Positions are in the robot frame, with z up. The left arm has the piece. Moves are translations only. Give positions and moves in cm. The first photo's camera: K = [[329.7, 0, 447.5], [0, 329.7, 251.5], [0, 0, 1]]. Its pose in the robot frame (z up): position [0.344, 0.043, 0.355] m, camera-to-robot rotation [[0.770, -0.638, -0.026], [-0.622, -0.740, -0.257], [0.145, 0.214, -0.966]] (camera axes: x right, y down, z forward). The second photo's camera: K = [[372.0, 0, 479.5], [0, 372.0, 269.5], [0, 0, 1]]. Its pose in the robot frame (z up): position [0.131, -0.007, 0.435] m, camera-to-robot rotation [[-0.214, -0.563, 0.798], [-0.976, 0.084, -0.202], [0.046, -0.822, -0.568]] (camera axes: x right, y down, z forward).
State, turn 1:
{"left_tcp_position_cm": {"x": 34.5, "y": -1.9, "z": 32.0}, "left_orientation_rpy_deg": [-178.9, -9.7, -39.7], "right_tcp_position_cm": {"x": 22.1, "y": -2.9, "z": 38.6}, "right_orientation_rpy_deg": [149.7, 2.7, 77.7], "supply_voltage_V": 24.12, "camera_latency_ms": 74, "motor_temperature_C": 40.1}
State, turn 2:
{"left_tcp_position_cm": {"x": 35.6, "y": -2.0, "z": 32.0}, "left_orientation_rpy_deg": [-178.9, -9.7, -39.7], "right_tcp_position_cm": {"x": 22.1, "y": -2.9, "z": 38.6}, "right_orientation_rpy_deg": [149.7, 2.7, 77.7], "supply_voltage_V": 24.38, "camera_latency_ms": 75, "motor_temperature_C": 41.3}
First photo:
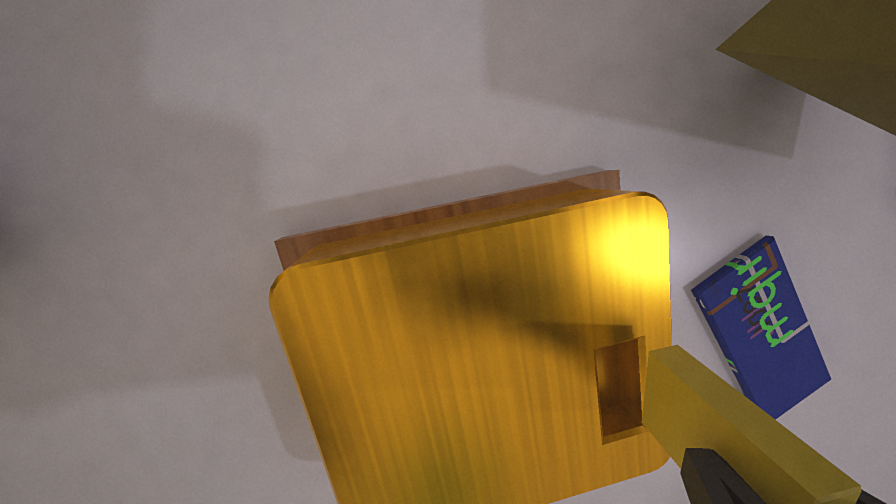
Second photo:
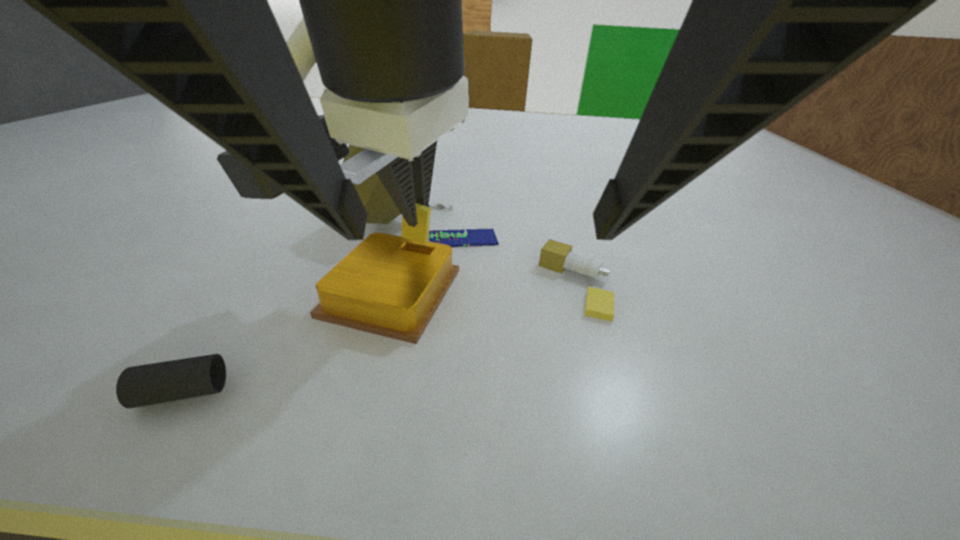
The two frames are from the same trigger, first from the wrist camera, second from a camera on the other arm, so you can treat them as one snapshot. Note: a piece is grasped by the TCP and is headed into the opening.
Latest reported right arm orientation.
[149.7, 2.7, 77.7]
